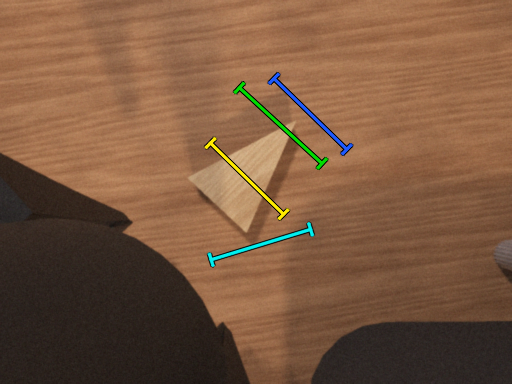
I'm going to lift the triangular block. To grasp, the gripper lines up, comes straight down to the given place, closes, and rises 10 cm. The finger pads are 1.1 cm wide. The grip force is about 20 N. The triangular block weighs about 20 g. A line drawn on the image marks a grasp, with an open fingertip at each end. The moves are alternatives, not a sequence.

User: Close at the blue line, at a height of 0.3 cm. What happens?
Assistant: The fingers miss it, and close on air.

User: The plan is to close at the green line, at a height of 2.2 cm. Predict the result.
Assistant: A finger catches its edge, and pushes it aside.
